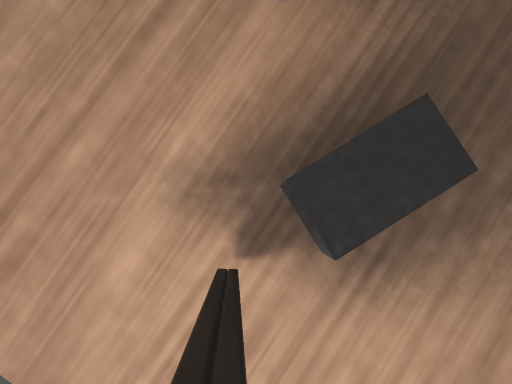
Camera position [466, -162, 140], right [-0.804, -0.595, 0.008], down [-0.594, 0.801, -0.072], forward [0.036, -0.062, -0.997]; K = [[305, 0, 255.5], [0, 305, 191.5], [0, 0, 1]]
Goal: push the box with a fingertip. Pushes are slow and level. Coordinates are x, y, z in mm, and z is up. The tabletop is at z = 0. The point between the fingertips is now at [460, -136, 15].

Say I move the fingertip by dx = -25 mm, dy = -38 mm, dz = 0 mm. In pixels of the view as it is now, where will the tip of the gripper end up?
[333, 237]

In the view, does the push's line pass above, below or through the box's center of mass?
Below it

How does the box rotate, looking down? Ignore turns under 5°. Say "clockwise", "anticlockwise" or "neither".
anticlockwise

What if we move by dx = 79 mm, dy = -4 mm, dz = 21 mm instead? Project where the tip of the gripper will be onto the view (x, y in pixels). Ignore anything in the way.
[45, 138]

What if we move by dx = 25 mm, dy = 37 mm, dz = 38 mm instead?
[61, 359]
